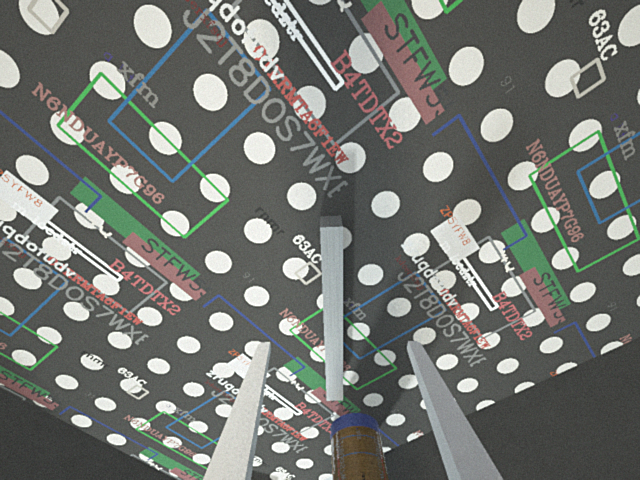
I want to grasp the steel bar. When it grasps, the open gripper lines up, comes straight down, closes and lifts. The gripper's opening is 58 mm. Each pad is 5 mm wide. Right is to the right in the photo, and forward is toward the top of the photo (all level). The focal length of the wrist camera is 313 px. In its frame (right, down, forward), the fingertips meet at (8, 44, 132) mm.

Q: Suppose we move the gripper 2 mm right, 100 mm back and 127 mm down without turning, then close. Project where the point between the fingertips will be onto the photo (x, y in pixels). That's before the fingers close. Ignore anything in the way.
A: (328, 321)

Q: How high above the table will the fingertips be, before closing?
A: 5 mm

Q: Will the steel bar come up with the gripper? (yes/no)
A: yes

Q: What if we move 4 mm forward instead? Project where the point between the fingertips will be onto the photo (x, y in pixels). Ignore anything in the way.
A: (339, 338)

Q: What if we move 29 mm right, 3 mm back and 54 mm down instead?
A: (382, 278)

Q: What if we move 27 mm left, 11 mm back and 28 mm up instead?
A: (269, 427)

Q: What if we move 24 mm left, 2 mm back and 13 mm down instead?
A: (285, 327)
